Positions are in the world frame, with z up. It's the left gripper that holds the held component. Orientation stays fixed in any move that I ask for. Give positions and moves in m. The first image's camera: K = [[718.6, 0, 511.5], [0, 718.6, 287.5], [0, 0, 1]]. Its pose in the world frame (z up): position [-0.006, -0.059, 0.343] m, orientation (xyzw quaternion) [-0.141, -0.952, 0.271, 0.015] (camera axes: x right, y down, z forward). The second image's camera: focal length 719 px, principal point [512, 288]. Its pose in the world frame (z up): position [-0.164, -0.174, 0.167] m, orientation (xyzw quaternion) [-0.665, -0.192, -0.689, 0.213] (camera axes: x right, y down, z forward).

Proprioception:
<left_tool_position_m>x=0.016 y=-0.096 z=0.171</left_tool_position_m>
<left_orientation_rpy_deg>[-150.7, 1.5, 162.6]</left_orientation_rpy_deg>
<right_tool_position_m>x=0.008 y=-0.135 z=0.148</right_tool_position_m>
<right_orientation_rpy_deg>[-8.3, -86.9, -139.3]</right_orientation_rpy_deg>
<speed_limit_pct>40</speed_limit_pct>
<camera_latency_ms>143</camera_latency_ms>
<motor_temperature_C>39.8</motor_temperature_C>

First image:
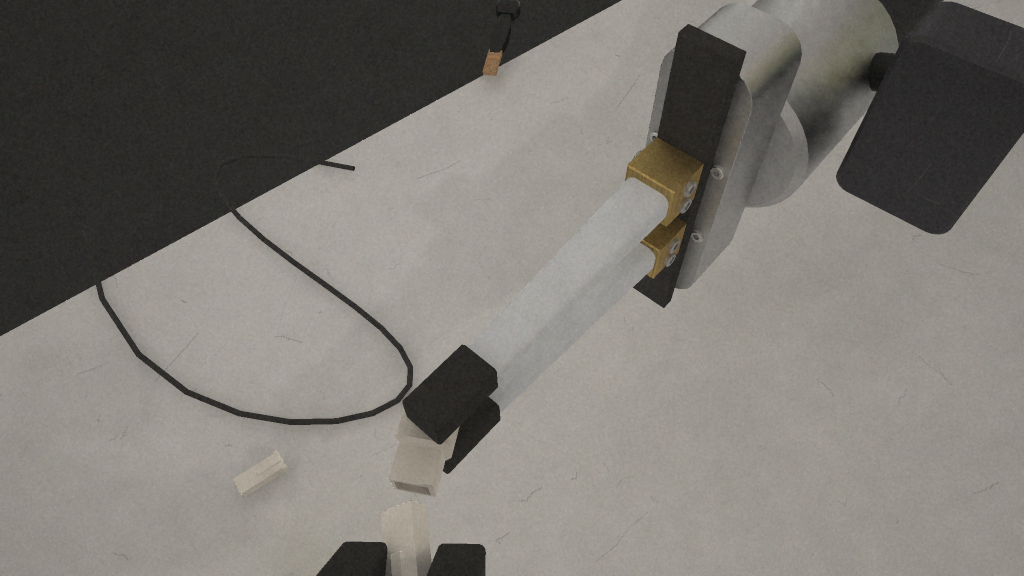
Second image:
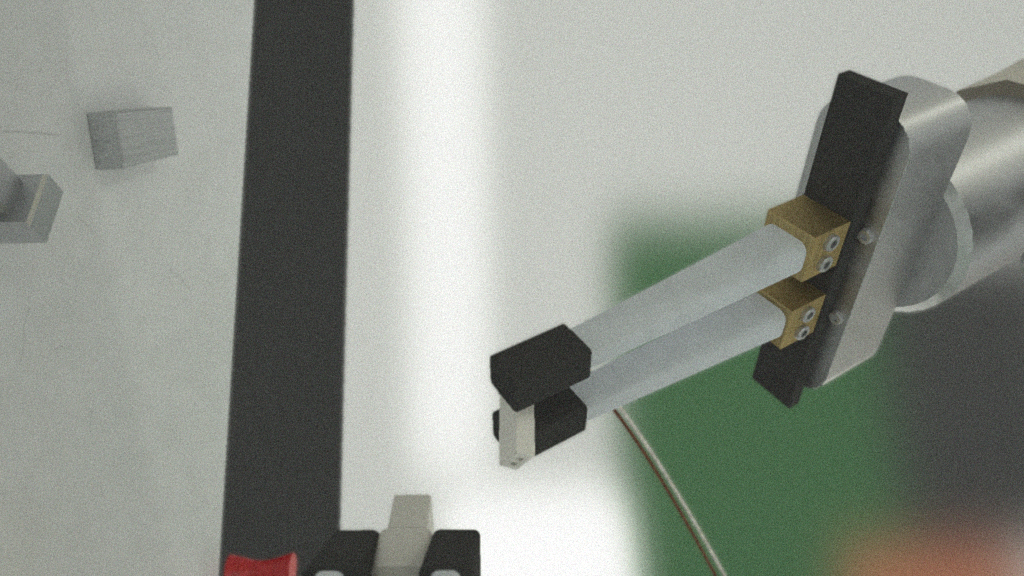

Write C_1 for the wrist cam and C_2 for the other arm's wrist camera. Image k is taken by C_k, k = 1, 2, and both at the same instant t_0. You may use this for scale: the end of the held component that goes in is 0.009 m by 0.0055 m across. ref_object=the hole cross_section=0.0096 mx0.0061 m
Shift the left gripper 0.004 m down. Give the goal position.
x=0.016 y=-0.096 z=0.167

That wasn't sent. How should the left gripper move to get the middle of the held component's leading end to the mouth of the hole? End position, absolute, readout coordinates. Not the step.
x=0.016 y=-0.108 z=0.145
